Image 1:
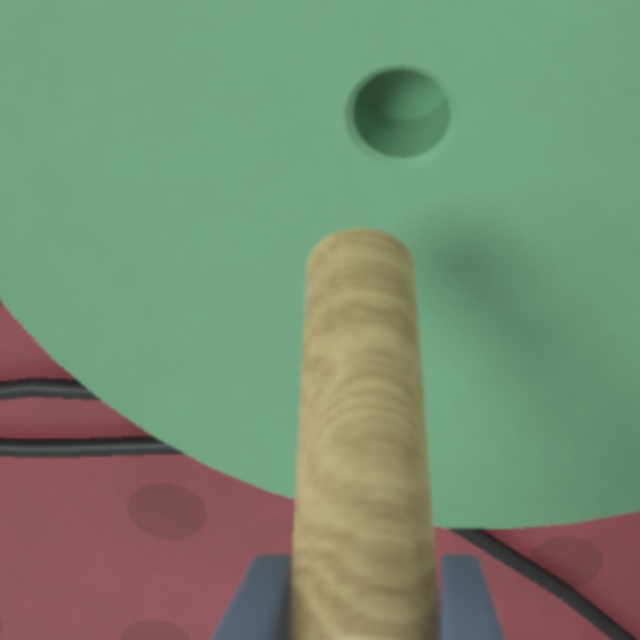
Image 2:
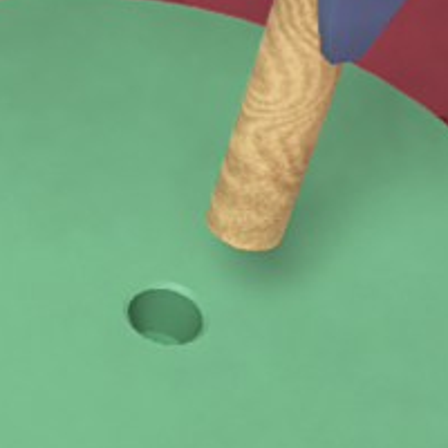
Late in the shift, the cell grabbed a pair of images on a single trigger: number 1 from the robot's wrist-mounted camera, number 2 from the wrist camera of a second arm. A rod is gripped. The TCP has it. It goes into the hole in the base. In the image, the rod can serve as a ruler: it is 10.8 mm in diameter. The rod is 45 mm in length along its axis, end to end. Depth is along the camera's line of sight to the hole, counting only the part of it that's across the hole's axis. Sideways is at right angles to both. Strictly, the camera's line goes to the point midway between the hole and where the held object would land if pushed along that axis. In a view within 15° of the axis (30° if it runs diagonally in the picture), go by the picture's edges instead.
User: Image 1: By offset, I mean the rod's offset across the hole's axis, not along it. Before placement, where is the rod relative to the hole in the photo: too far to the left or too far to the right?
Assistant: It's too far to the left.
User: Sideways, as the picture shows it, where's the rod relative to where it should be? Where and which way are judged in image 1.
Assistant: Too far left
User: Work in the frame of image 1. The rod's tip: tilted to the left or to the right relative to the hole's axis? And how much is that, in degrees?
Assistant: left, 4°
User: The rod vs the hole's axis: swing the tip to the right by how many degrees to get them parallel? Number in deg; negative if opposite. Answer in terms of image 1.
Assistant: 4
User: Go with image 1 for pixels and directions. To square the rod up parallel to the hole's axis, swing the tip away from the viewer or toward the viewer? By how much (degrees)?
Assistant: away, 6°
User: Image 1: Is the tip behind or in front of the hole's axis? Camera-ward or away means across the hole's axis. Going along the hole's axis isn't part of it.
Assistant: behind
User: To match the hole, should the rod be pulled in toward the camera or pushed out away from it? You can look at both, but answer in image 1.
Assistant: Pulled in
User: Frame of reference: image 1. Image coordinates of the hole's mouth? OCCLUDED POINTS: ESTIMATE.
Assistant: (401, 117)
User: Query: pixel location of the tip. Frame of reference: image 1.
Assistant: (360, 266)
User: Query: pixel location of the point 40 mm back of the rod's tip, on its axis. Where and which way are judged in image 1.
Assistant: (364, 623)
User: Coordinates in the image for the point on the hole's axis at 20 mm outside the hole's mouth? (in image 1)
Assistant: (396, 206)
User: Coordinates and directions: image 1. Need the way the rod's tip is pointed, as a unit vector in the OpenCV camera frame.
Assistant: [-0.06, -0.61, 0.79]
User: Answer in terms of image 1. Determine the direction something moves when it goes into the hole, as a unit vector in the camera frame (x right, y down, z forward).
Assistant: [0.00, -0.52, 0.86]
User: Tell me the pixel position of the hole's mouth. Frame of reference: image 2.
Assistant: (166, 312)
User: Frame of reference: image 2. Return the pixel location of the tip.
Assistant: (242, 228)
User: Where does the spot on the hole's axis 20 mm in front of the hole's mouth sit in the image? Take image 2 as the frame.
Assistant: (186, 219)
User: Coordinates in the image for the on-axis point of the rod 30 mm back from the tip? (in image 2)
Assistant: (299, 58)
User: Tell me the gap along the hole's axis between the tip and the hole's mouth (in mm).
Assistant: 20.2 mm
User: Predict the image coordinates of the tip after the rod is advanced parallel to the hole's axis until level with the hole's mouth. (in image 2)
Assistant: (218, 322)
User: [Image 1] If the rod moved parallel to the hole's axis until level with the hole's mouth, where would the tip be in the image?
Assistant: (370, 171)
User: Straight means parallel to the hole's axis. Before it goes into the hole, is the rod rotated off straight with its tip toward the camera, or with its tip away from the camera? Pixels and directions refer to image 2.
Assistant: It's rotated with its tip toward the camera.
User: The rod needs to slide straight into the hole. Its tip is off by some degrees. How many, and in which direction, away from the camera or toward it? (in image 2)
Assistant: 7 degrees, toward the camera.
